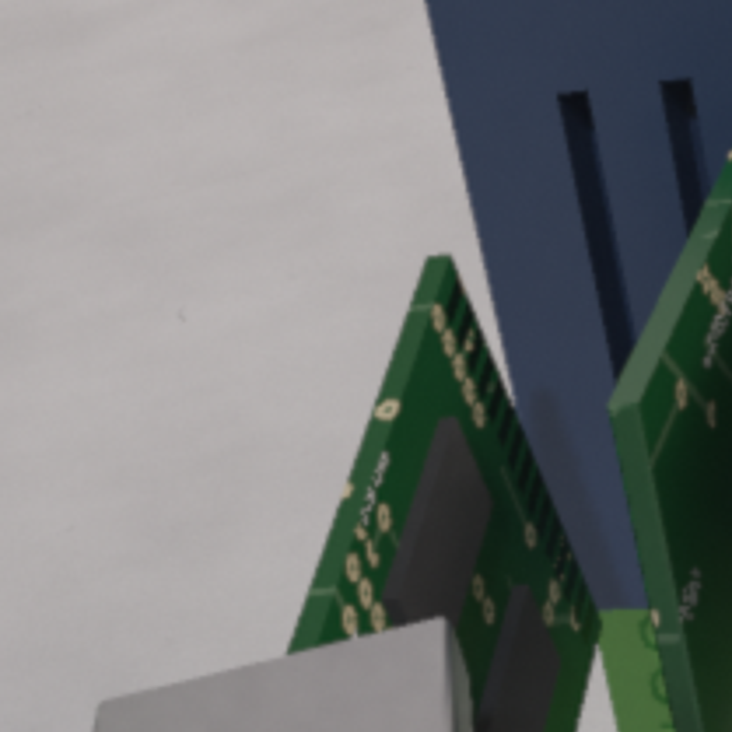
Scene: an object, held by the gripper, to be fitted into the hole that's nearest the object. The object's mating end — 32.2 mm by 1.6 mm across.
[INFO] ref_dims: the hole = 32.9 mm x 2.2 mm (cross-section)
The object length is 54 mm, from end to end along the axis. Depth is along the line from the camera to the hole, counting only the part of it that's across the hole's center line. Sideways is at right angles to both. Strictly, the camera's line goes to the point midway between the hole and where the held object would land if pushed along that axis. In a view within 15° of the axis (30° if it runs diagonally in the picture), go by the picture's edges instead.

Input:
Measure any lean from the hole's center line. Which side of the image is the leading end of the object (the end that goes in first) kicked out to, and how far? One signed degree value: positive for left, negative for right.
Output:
8°
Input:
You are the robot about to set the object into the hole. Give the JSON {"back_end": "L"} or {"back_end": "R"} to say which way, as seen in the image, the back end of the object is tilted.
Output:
{"back_end": "R"}
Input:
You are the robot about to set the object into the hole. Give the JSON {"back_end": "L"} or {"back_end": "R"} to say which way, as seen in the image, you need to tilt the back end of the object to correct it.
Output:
{"back_end": "L"}
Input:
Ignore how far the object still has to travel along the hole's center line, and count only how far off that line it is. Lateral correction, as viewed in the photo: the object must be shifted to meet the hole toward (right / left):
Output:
Right
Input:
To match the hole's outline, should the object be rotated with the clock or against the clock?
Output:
with
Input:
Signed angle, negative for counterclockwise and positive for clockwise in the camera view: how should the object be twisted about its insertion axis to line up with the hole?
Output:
3°
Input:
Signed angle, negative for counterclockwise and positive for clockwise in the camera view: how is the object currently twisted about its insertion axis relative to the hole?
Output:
-3°
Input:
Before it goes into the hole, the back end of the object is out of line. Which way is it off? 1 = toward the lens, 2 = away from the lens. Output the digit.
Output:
2
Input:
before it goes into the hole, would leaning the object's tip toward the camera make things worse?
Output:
yes
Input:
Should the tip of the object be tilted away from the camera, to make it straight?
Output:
Yes
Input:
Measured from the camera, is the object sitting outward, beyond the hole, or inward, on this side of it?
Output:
Outward
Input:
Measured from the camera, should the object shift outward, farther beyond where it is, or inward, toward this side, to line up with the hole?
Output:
Inward
